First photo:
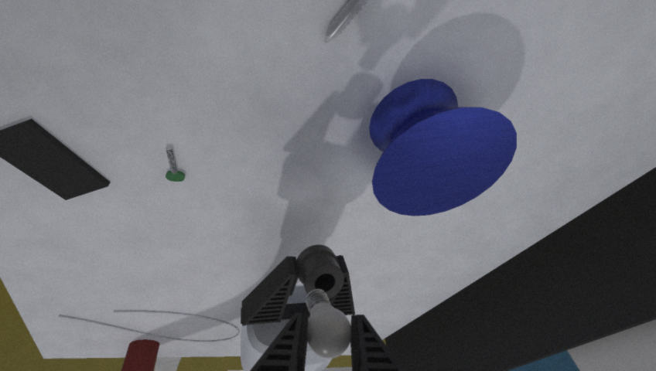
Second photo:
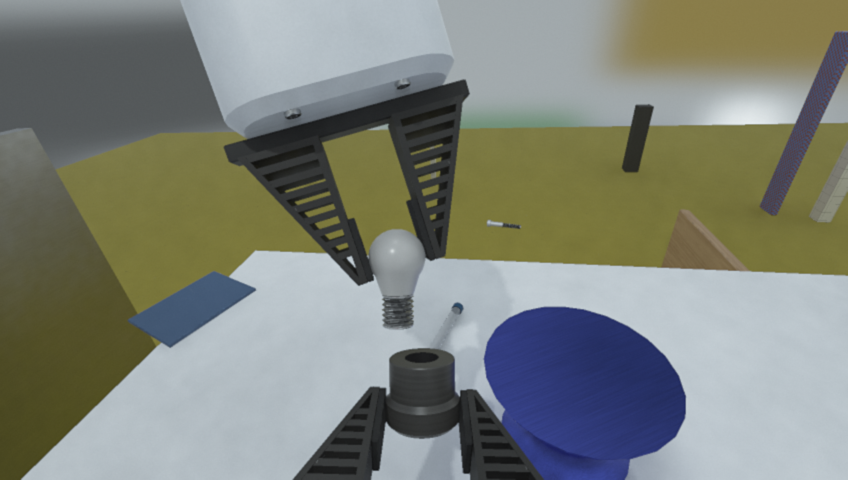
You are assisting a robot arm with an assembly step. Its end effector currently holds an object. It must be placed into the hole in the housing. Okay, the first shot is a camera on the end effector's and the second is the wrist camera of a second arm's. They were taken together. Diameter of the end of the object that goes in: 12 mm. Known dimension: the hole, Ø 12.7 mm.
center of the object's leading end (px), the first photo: [316, 297]
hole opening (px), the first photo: [325, 282]
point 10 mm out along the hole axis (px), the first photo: [329, 293]
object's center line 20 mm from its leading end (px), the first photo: [326, 324]
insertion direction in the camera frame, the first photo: [-0.28, -0.27, 0.92]
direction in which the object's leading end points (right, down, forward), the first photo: [-0.28, -0.27, 0.92]
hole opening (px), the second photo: [421, 357]
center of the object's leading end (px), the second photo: [398, 326]
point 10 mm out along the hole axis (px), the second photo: [421, 330]
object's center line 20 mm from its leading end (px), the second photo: [397, 271]
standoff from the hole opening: 12.0 mm
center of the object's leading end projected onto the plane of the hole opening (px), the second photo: [398, 358]
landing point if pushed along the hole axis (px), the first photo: [311, 284]
